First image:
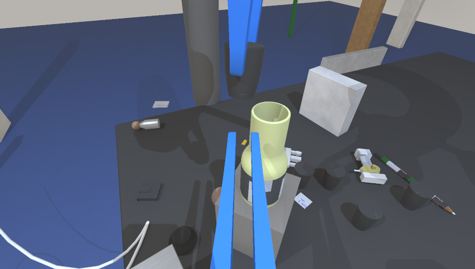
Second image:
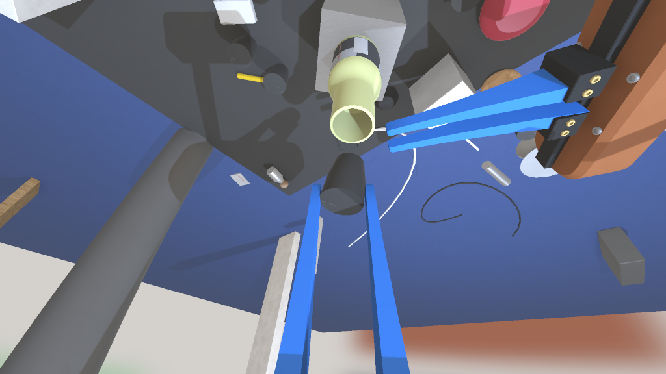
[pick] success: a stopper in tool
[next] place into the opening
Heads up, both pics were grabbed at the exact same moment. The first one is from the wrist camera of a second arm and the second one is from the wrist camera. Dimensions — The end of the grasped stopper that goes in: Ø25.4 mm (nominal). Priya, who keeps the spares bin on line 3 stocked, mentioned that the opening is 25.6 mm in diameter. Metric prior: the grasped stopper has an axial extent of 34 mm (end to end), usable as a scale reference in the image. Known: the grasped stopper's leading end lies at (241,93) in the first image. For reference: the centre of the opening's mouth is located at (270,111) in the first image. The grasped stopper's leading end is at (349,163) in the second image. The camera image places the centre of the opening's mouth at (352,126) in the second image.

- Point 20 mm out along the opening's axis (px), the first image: (274,87)
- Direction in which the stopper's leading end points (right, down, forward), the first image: [-0.04, 0.83, 0.55]
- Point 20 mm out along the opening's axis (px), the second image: (351,146)
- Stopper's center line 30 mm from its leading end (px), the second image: (342,197)
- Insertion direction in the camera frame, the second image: [0.08, -0.77, 0.64]
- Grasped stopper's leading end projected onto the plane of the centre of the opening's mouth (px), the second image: (350,153)
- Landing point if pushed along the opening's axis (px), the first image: (241,106)
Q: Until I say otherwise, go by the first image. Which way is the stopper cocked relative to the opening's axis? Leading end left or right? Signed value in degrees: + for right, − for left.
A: -1
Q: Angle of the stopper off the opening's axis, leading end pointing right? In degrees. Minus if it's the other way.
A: -1
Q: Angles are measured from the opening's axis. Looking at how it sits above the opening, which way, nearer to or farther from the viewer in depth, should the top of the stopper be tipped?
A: Toward the viewer
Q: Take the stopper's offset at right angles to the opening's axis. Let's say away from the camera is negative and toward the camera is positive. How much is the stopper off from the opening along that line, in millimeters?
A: -4.4 mm
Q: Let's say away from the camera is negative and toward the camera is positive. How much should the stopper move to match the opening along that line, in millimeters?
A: +4.4 mm
